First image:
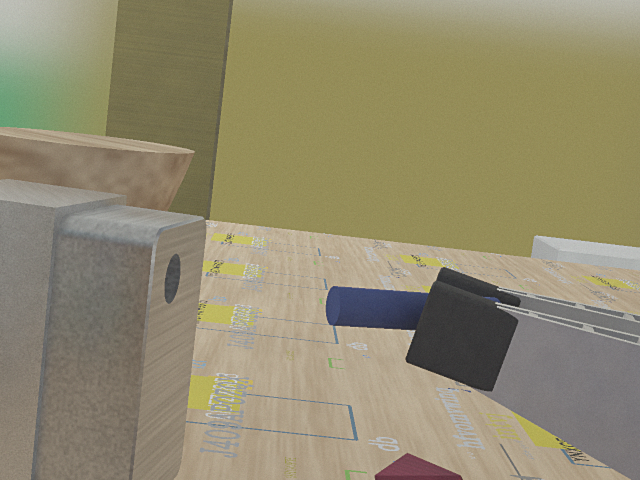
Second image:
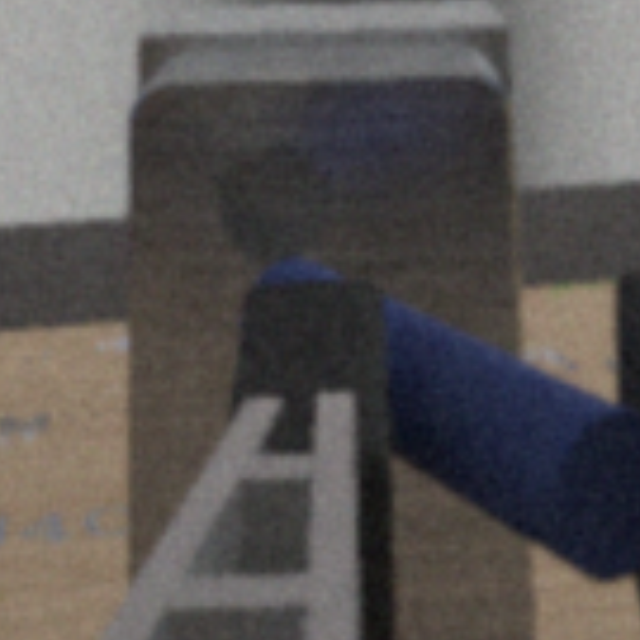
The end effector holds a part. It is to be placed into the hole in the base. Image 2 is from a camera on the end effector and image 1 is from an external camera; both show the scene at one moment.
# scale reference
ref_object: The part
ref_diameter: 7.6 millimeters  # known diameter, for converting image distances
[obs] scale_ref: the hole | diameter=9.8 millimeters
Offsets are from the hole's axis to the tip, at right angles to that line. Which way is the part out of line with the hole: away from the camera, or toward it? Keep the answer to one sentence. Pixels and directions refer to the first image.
It is out of line away from the camera.
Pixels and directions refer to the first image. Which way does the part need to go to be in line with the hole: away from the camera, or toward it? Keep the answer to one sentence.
It needs to go toward the camera.
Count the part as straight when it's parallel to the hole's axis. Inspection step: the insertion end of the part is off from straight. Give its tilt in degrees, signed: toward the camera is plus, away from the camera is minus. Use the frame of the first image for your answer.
29°
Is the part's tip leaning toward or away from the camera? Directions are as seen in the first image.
It's leaning toward the camera.
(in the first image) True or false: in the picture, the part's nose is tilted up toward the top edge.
False
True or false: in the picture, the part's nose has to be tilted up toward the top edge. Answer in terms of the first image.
True
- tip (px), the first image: (332, 305)
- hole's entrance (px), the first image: (172, 278)
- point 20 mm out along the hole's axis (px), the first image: (273, 294)
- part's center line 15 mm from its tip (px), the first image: (404, 310)
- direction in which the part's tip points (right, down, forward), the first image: [-0.93, -0.08, -0.35]
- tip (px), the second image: (290, 318)
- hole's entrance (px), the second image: (272, 203)
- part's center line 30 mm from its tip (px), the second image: (557, 464)
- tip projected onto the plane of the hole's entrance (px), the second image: (304, 215)
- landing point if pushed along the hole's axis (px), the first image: (176, 282)
